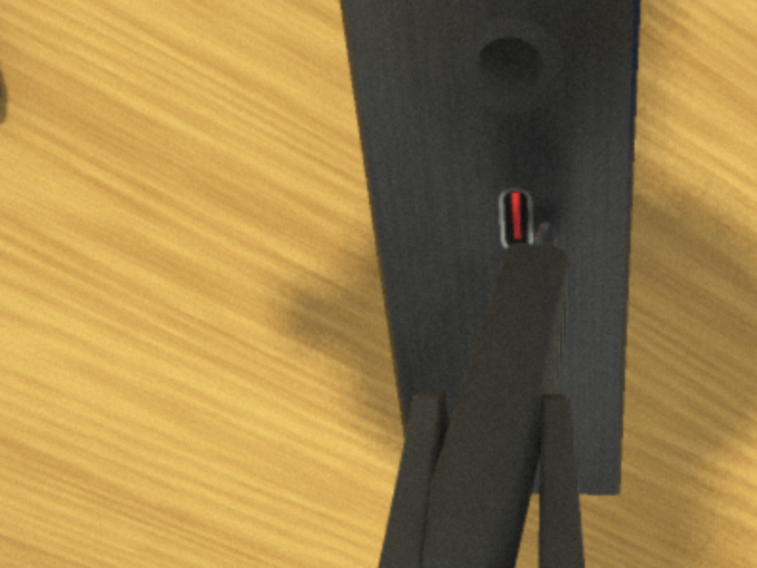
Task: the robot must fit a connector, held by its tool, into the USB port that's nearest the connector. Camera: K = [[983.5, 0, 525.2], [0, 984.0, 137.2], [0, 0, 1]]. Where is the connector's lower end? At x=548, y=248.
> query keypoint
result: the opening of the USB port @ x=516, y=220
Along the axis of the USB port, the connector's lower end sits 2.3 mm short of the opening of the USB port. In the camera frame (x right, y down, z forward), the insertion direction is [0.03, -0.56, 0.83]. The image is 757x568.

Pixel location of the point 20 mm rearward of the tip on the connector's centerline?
x=513, y=381
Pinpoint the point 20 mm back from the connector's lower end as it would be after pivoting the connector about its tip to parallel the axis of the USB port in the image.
x=546, y=380
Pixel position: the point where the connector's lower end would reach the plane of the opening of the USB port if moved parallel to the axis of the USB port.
x=548, y=236
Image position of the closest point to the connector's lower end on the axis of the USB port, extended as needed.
x=515, y=233
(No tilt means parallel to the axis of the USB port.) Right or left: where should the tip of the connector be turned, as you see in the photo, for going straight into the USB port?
left
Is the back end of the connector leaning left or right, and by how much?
Left, 9°
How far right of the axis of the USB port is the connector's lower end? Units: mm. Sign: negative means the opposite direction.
3.9
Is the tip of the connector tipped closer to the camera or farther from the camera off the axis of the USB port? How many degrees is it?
2° closer
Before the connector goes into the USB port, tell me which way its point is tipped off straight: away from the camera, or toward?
Toward
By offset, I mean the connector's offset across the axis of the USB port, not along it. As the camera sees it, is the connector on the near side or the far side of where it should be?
the far side
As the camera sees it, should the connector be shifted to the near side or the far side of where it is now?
the near side
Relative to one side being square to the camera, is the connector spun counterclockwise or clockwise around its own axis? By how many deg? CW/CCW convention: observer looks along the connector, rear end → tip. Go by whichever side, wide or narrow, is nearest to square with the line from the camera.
10° counterclockwise
